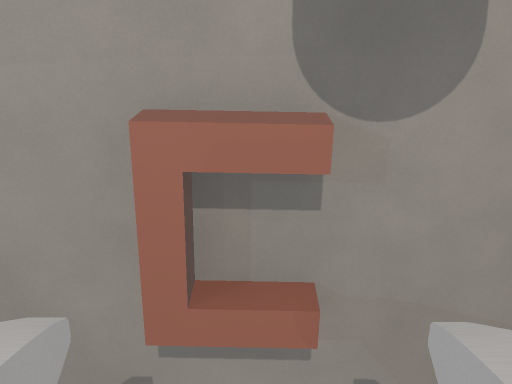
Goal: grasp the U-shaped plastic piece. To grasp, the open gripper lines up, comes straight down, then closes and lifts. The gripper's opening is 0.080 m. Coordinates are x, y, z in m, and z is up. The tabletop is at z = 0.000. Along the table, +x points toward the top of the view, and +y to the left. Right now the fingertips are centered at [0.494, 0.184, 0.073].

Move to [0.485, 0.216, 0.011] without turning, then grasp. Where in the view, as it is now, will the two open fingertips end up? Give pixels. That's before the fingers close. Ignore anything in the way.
[46, 240] and [274, 243]

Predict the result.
It's held firmly, and lifts cleanly.
